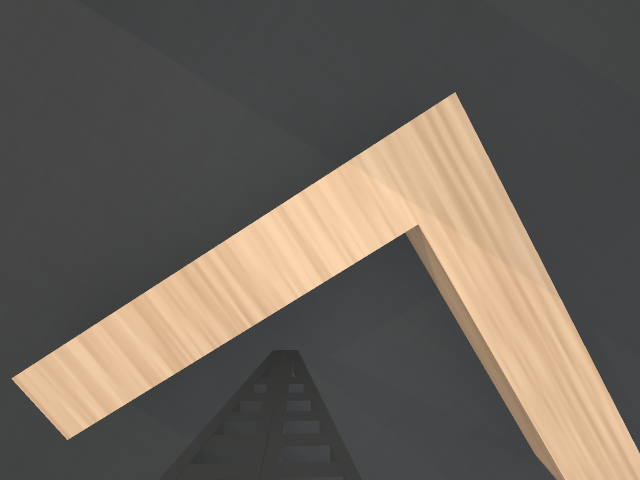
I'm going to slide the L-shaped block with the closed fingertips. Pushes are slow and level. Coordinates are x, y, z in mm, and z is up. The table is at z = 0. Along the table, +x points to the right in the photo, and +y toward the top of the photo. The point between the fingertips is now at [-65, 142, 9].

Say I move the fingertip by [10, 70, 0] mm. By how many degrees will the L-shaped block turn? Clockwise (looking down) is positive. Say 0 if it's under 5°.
31

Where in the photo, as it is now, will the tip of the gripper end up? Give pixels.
[313, 139]

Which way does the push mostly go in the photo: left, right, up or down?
up

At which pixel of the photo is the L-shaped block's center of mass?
[372, 303]
